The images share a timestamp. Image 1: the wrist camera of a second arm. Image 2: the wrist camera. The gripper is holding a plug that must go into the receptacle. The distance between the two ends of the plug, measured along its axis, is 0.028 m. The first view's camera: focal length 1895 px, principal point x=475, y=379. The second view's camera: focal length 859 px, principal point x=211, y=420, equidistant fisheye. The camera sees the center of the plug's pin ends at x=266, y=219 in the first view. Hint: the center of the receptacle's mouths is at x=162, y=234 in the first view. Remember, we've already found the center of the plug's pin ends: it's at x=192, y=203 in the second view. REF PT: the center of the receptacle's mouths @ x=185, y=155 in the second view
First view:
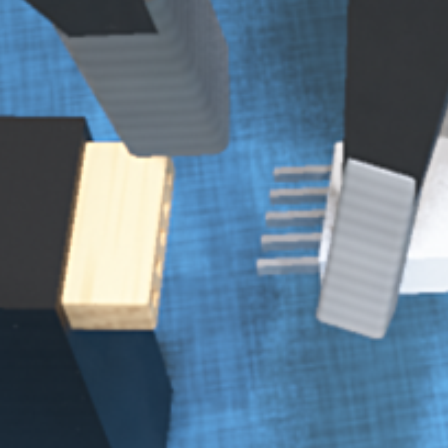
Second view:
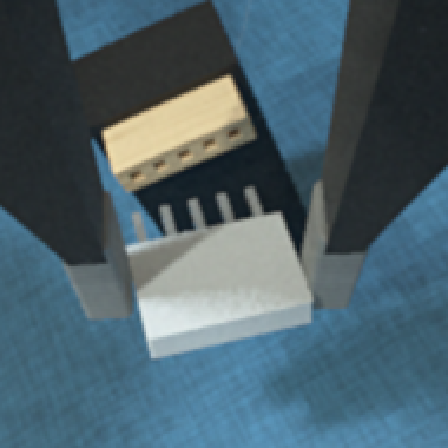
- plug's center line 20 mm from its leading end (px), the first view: x=409, y=213
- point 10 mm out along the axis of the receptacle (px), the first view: x=232, y=235
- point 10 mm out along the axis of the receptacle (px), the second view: x=197, y=193
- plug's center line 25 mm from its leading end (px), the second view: x=226, y=313
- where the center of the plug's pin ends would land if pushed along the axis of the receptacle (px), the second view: x=174, y=142
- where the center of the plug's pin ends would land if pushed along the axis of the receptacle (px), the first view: x=156, y=219
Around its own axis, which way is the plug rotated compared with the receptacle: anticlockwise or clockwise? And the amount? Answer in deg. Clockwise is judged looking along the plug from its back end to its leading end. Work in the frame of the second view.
clockwise, 16 deg
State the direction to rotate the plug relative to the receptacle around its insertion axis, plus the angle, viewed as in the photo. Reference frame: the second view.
counterclockwise, 16°
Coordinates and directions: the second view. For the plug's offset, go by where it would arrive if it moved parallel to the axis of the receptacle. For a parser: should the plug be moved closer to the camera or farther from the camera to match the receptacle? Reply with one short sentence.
It should be moved farther from the camera.
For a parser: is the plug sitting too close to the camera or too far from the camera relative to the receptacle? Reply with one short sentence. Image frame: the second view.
It is too close to the camera.
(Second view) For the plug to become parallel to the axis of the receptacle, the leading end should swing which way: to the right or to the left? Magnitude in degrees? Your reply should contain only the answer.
0 deg
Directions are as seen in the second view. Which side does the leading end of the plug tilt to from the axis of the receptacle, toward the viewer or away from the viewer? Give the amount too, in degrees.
away, 4 deg
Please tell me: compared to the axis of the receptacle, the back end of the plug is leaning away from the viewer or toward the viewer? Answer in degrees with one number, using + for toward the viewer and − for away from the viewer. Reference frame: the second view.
4
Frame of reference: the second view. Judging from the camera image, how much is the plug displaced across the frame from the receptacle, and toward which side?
1.3 mm toward the left
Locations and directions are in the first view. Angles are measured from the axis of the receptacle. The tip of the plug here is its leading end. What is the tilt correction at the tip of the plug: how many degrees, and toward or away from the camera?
3° toward the camera
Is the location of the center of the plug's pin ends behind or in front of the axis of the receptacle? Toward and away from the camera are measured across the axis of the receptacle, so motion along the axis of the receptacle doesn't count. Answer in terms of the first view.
in front
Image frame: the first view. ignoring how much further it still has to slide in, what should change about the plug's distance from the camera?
make it farther
